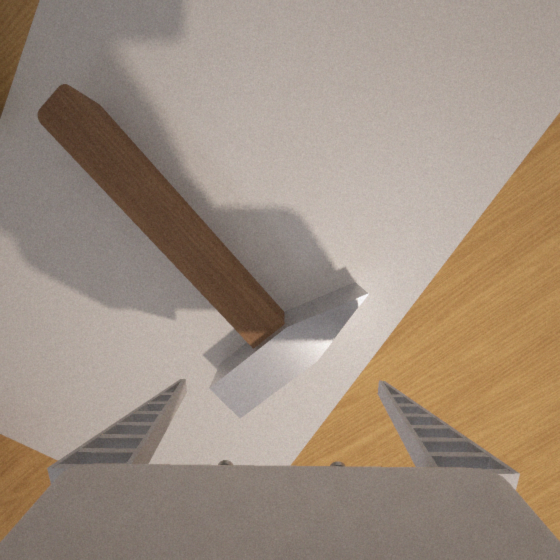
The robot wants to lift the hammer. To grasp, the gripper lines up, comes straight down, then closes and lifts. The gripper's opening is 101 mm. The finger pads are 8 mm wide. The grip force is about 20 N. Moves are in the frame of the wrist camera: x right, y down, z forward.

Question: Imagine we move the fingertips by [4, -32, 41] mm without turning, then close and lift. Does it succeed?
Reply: No.

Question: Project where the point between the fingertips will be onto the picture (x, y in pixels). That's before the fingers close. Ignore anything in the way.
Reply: [287, 314]

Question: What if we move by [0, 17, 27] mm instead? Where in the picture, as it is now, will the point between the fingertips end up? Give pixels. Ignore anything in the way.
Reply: [281, 397]

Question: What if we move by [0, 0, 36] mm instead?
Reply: [281, 364]
